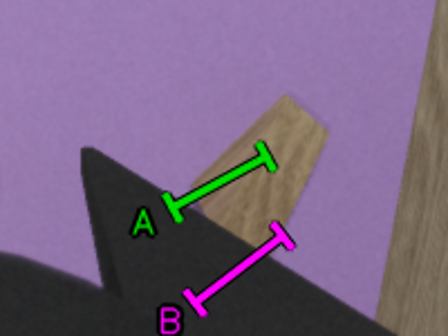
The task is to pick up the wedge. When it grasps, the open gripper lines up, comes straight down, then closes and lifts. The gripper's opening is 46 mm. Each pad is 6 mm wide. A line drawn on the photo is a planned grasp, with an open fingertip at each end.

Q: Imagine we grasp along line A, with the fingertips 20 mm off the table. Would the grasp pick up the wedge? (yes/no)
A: no
